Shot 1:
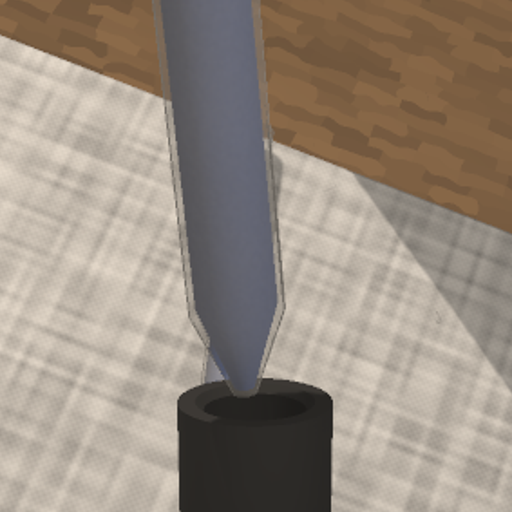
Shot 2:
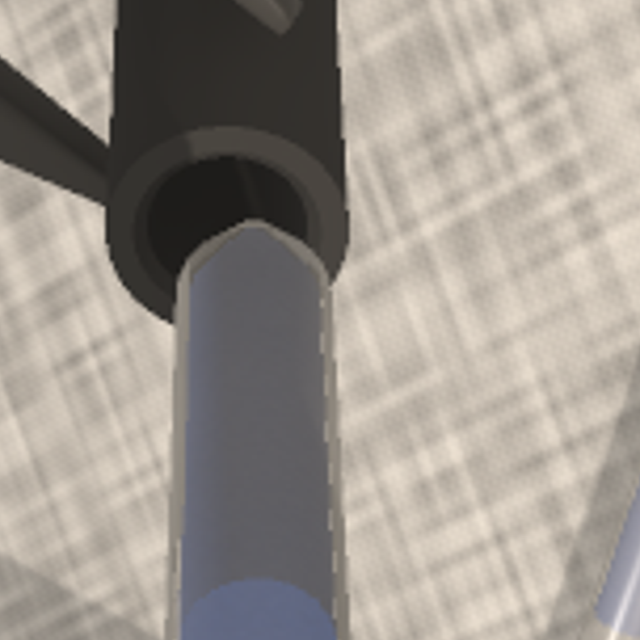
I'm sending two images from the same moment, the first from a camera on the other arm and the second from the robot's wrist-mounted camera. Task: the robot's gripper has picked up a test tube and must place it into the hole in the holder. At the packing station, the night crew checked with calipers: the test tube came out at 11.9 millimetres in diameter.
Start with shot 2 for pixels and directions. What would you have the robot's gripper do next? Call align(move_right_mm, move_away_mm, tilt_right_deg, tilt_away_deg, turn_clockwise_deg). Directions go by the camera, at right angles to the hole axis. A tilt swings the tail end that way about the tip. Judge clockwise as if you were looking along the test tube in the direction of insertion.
align(-2.1, 0.0, 0, 6, 0)

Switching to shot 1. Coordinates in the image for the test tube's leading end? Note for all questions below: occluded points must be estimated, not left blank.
(245, 392)

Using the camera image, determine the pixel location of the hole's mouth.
(255, 401)

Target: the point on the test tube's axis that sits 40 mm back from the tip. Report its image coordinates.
(212, 66)

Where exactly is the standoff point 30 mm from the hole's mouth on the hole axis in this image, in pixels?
(254, 156)

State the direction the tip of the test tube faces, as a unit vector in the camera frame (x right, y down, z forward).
[0.09, 0.91, 0.39]

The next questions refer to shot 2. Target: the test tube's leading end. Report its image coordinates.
(253, 237)

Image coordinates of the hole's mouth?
(227, 233)

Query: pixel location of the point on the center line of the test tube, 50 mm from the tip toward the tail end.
(256, 567)

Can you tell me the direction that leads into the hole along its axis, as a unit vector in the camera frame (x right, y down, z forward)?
[-0.03, -0.65, 0.76]

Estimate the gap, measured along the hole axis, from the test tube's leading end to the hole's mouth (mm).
0.5 mm

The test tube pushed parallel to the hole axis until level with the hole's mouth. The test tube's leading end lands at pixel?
(253, 233)

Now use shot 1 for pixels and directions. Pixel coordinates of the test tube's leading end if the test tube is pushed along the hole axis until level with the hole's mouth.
(245, 396)

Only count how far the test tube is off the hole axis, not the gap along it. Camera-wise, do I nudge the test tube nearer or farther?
nearer

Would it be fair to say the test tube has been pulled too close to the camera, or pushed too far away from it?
pushed
